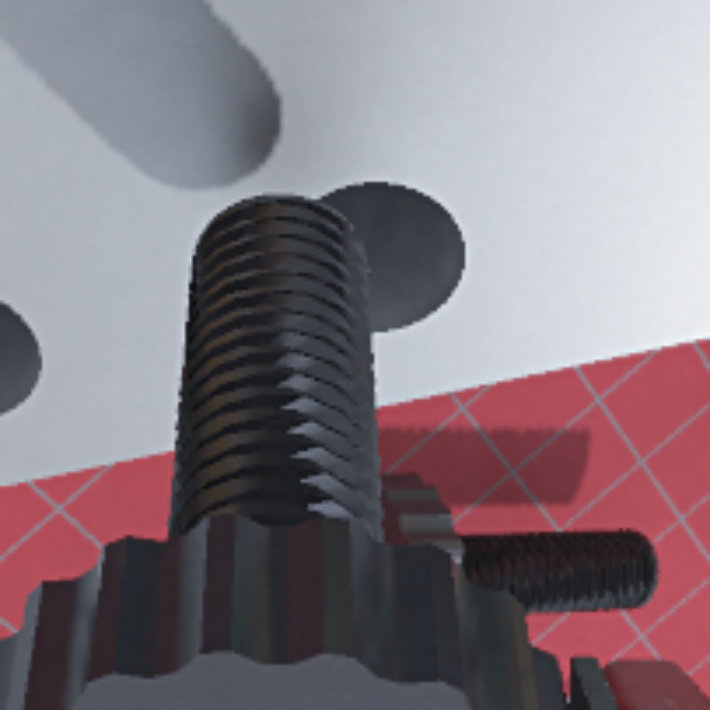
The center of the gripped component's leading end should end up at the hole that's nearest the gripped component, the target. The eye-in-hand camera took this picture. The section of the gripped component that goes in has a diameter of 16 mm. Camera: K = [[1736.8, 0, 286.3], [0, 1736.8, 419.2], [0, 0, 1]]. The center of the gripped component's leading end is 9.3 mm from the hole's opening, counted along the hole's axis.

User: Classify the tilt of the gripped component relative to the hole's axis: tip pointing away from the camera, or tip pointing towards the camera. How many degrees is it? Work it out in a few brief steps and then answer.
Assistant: If it were straight, the gripped component would be seen about 35° from end-on
It's seen about 35° from end-on
Its rear end leans 35 - 35 = 0°
=> 0 degrees
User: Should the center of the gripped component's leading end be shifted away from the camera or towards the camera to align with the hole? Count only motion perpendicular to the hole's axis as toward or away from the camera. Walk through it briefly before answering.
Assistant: Tip at [279, 264], hole at [373, 260]
Gap along the axis ≈ 9.3 mm
Pushed straight in, it lands at [280, 205]
Its miss has a component of 56.8 px towards the camera
Scale that way ≈ 8.89 px/mm
Offset = 56.8 / 8.89 = 6.4 mm
=> Away
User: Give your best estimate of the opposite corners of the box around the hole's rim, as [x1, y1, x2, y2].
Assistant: [282, 182, 465, 332]
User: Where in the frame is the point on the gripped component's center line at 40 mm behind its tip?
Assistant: [274, 594]
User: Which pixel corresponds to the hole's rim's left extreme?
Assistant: [282, 262]
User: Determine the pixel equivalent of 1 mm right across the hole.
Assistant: 10.6
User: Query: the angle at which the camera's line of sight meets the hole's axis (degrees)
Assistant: 35 degrees
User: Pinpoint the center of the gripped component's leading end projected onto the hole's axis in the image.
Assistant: [377, 319]
